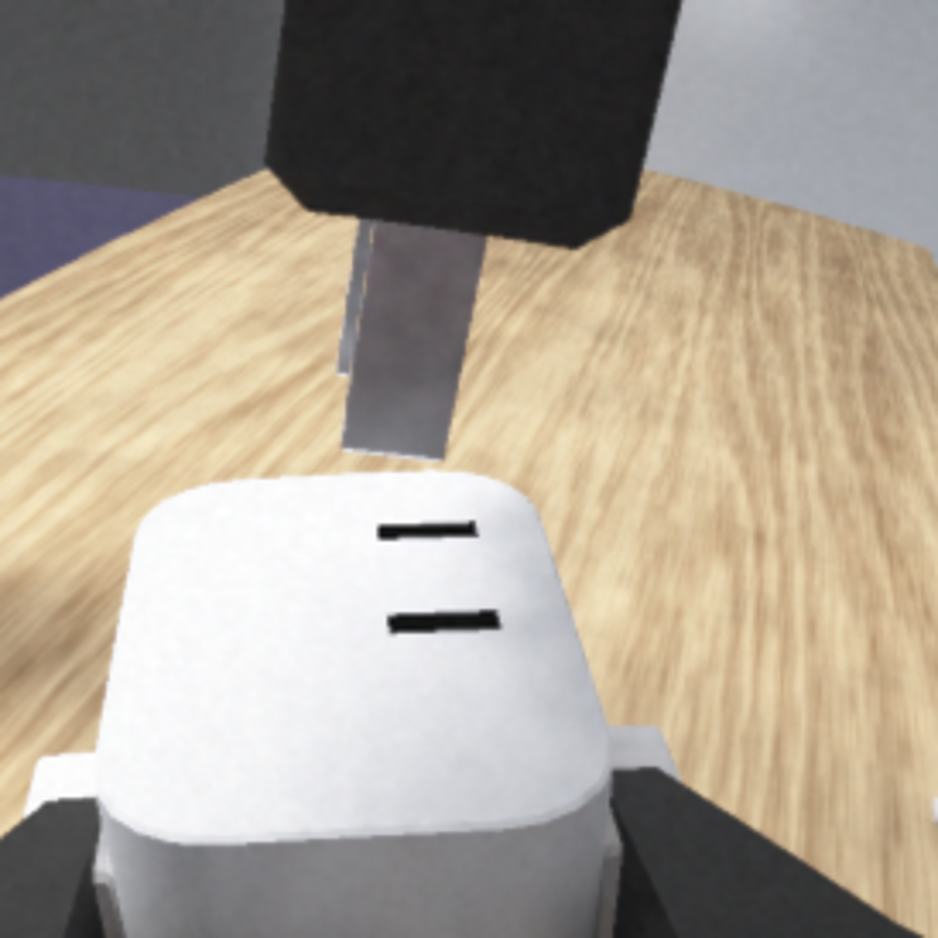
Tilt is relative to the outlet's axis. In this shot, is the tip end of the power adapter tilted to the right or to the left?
It's tilted to the left.
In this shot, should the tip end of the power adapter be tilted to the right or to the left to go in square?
It should be tilted to the right.
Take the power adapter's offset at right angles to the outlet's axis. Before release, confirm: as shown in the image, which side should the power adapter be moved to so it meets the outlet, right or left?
Right
